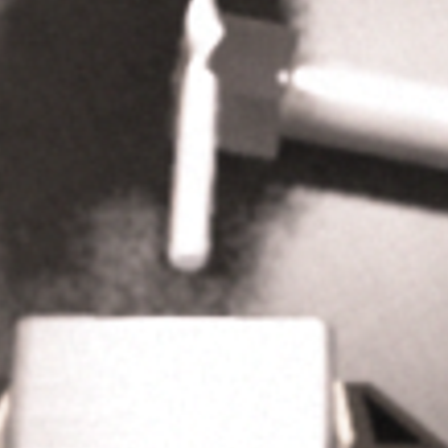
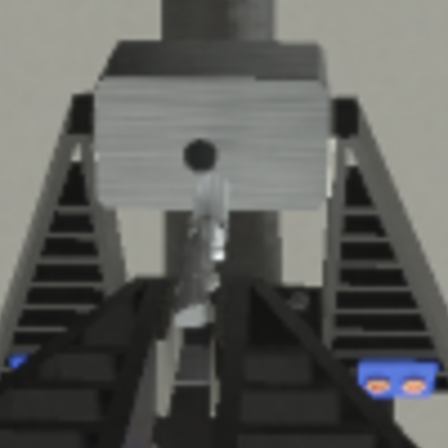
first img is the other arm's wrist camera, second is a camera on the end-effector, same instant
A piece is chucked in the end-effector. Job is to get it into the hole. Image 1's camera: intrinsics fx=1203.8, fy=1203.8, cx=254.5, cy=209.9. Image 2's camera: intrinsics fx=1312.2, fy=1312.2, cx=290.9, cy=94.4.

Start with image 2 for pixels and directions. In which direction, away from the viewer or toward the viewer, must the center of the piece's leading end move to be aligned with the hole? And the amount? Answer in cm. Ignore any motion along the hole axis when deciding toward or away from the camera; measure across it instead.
0.15 cm toward
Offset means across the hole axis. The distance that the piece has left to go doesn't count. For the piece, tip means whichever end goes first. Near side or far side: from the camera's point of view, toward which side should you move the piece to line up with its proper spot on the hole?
Near side
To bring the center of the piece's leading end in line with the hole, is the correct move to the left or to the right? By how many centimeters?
0.32 cm left
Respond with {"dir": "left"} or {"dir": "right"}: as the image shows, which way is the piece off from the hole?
{"dir": "right"}
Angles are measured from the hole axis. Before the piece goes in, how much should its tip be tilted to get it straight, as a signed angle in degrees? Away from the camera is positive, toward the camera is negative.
-8°
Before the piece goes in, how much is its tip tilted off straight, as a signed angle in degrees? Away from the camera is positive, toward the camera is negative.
+8°
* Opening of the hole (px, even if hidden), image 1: (163, 343)
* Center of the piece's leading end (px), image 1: (187, 261)
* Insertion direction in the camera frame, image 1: [-0.01, 0.91, -0.40]
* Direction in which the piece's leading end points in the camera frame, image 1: [-0.03, 0.85, -0.53]
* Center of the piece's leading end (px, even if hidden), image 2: (214, 189)
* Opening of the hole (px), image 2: (200, 155)
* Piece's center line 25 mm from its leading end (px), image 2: (208, 226)
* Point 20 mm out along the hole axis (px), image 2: (192, 197)
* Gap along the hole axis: 1.06 cm
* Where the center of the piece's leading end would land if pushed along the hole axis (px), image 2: (217, 167)
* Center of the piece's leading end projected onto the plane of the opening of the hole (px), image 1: (184, 338)
